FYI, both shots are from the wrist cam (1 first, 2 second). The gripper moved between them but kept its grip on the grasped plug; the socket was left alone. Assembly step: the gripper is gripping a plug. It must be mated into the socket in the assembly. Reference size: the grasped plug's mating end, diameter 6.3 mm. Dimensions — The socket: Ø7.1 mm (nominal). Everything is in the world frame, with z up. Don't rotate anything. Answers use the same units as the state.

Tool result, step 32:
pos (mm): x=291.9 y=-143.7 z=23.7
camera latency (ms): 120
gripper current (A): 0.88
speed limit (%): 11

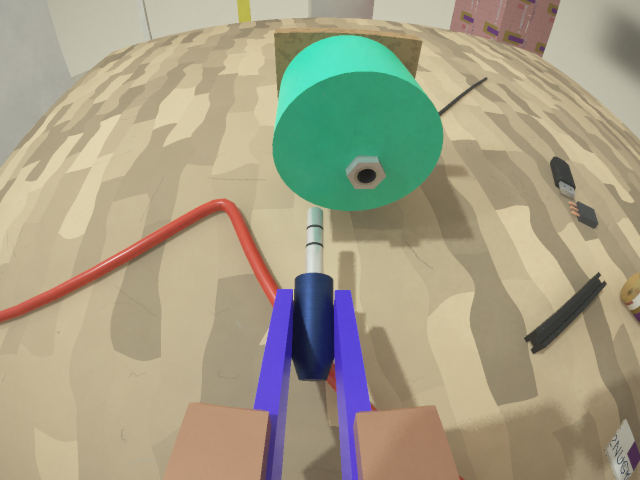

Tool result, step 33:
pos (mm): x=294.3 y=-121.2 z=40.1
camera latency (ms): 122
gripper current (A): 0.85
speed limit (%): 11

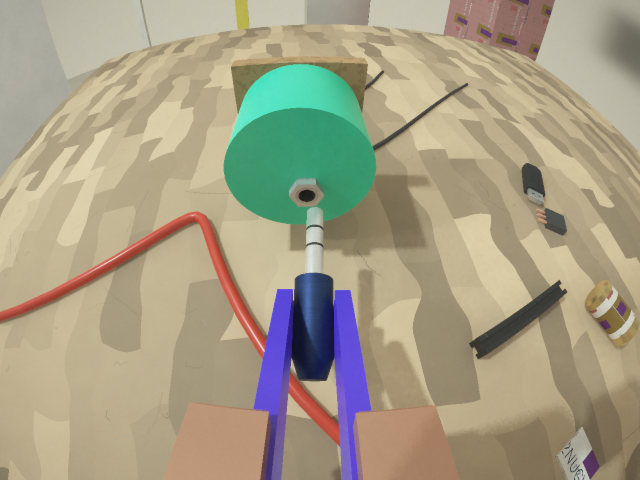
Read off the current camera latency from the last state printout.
122 ms
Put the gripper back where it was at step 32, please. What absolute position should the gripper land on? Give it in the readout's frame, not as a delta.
x=291.9 y=-143.7 z=23.7
